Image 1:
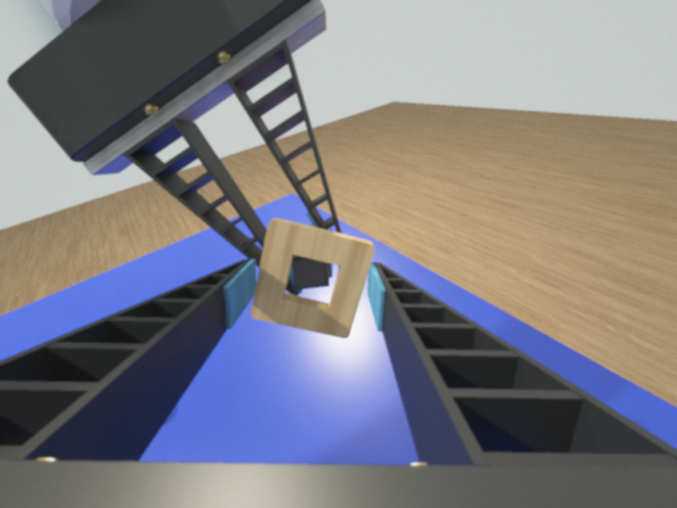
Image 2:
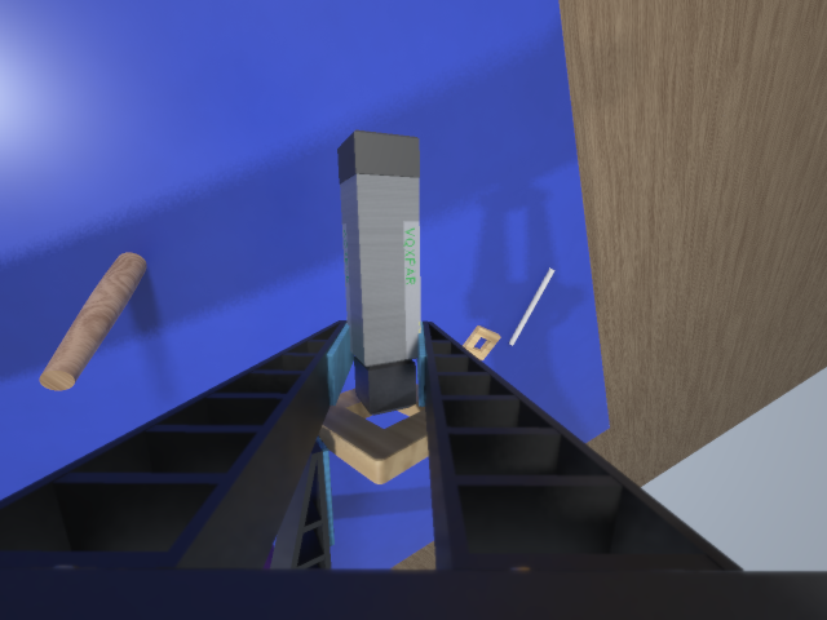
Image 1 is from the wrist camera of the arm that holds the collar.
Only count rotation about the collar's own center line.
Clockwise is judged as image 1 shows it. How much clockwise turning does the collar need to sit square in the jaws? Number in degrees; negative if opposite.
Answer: -13

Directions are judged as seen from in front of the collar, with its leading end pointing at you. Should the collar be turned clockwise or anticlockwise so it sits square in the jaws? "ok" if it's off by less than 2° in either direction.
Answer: clockwise

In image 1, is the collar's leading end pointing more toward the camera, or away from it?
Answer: away

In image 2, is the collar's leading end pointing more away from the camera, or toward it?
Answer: toward

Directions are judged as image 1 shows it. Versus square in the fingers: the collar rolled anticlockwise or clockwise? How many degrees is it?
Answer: 13° clockwise

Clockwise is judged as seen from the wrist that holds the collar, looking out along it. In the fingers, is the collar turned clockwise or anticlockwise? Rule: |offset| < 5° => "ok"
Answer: clockwise
